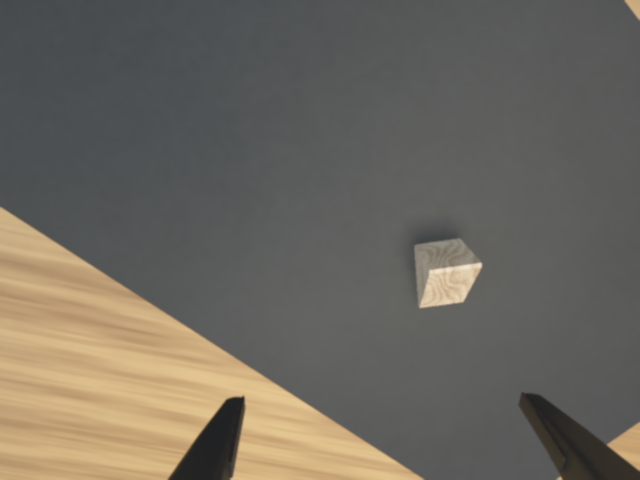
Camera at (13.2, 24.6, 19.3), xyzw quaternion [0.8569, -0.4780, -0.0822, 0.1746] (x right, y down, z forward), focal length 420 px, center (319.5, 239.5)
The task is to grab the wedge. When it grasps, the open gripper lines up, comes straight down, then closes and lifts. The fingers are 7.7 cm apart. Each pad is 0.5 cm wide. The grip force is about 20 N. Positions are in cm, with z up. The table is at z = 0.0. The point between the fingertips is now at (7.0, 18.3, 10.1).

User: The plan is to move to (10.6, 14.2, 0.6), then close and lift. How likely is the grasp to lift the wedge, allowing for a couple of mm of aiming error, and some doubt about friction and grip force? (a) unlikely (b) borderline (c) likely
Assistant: b

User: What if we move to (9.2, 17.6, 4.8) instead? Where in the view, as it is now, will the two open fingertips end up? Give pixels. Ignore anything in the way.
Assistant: (307, 268) and (506, 268)

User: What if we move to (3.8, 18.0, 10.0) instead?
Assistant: (205, 475) and (456, 471)

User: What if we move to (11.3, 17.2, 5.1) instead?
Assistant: (348, 233) and (556, 233)

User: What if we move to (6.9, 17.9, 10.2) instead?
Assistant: (256, 411) and (529, 407)

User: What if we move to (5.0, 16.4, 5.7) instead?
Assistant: (279, 373) and (470, 371)

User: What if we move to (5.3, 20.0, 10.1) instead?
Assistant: (163, 419) and (436, 415)

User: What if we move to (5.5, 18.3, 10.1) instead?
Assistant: (220, 437) and (484, 433)
